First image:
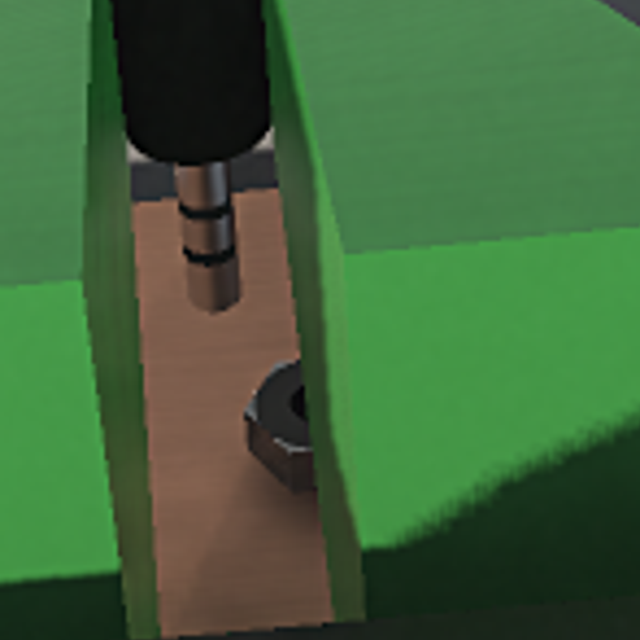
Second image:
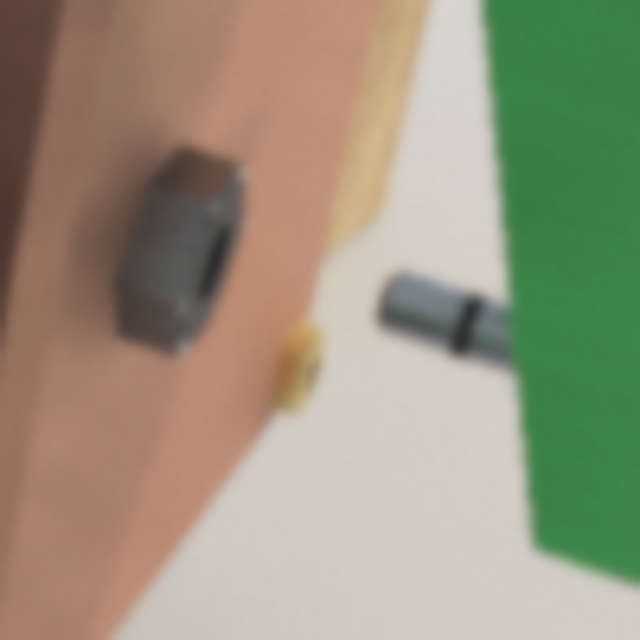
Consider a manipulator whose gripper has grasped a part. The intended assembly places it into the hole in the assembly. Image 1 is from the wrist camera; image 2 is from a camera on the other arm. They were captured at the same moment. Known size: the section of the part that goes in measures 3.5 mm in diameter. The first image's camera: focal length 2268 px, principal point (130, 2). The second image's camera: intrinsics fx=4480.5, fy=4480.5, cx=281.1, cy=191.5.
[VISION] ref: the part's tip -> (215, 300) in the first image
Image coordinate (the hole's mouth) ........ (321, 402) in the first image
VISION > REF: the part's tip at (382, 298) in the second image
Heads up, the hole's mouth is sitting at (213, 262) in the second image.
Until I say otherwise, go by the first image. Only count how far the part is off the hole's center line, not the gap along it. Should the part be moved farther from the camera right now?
No

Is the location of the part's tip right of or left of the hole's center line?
left

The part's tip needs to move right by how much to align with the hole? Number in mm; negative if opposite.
6.3

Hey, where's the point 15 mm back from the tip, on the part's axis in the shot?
(196, 109)

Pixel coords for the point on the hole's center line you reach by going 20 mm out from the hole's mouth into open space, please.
(304, 152)

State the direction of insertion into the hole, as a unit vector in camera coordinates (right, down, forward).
[0.10, 0.85, 0.52]

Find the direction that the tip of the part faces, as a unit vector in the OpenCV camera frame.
[0.10, 0.85, 0.52]

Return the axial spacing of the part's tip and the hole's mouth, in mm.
7.4 mm

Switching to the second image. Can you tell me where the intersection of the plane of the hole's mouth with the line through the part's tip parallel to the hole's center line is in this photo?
(245, 253)

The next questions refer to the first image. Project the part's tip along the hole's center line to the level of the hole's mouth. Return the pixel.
(223, 388)
